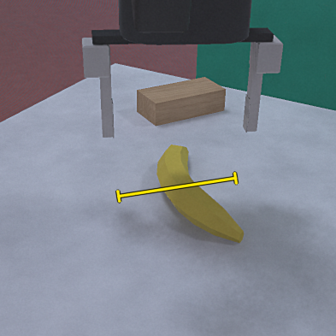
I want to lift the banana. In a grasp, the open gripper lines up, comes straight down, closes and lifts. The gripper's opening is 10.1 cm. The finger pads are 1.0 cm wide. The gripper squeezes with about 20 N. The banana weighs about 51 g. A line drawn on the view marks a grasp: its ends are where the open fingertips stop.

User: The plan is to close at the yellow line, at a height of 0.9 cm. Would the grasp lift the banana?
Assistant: Yes.
